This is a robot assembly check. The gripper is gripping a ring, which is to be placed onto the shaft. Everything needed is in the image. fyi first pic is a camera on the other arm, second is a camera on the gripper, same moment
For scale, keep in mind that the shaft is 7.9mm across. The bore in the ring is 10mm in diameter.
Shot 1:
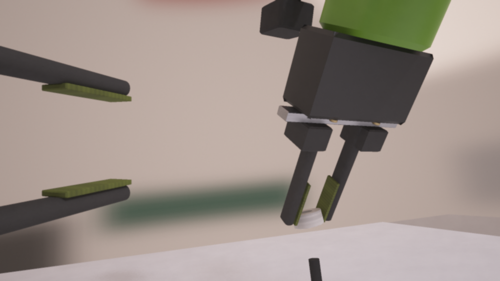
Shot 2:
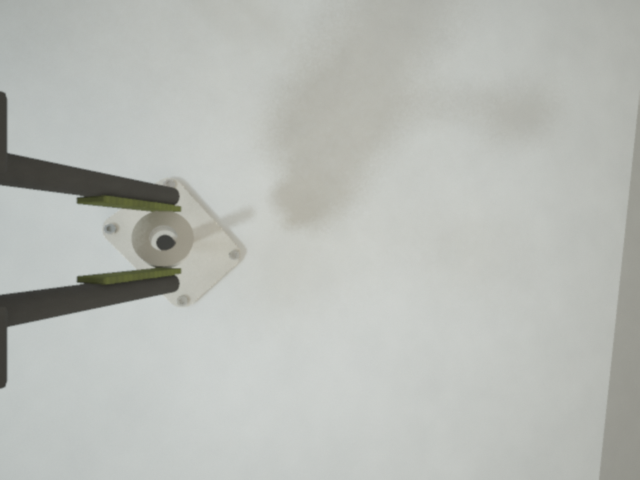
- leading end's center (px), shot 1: [309, 224]
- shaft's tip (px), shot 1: [313, 259]
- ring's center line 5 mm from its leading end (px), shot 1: [307, 218]
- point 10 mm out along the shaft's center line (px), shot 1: [311, 244]
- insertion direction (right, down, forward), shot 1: [0.10, 0.98, -0.17]
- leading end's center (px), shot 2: [164, 242]
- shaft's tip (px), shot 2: [165, 242]
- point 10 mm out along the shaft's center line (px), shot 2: [163, 242]
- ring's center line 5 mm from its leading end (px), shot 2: [164, 240]
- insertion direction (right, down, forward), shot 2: [-0.36, 0.04, 0.93]
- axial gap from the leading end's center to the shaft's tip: 24 mm
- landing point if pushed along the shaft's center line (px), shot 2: [167, 243]
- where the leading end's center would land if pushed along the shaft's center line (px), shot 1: [313, 258]

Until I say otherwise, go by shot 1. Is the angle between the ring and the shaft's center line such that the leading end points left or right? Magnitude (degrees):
right, 6.9 degrees

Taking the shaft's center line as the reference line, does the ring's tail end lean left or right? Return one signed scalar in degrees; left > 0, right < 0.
6.9

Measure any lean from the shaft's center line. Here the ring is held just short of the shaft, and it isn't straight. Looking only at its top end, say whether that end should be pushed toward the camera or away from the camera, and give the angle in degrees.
Away from the camera, 4.9°

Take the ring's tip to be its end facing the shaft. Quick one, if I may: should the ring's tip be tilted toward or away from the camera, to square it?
Toward

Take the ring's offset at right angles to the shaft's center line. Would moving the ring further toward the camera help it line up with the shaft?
Yes

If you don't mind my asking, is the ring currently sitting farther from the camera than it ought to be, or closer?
farther

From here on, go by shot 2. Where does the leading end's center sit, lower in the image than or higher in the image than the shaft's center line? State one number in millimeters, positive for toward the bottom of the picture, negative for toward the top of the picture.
0
